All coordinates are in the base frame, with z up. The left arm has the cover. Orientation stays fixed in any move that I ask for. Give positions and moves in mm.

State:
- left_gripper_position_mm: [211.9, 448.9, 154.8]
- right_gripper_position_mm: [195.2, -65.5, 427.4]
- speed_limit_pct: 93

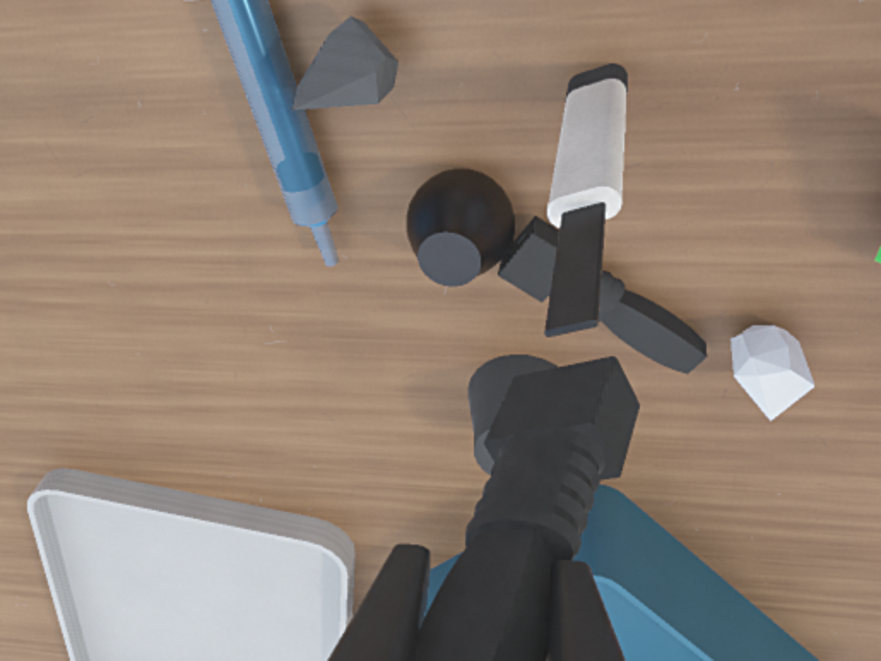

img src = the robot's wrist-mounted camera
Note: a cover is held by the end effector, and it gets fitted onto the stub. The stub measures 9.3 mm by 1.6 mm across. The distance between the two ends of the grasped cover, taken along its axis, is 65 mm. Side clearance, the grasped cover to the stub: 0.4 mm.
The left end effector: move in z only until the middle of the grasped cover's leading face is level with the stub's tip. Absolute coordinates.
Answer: [211.9, 448.9, 141.5]

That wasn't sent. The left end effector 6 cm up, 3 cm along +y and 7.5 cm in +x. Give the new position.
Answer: [286.9, 478.9, 214.8]
